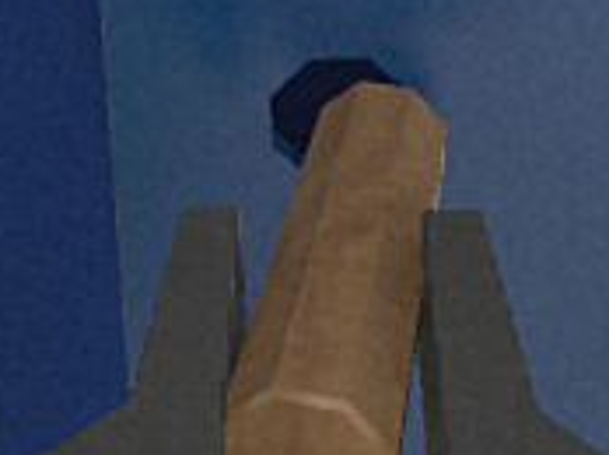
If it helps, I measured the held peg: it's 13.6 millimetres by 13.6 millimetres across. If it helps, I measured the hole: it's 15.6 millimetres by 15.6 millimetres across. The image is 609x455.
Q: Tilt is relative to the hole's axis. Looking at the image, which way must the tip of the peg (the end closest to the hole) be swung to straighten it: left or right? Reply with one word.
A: left
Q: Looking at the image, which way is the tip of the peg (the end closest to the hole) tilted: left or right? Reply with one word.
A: right
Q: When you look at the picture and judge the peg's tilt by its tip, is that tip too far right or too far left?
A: The tip is too far right.
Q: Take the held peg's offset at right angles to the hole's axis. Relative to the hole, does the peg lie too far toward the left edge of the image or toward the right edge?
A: It lies too far toward the right edge.
